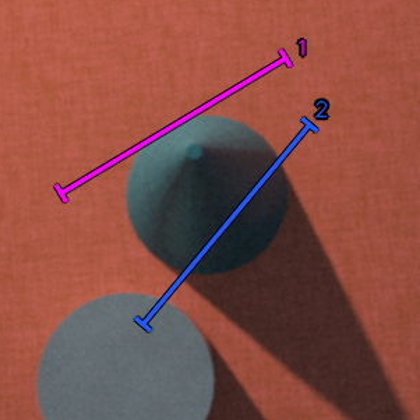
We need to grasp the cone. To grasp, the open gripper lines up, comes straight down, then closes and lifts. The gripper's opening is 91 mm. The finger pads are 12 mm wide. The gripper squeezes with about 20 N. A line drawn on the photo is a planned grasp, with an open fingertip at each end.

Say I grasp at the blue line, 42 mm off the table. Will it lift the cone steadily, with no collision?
No.
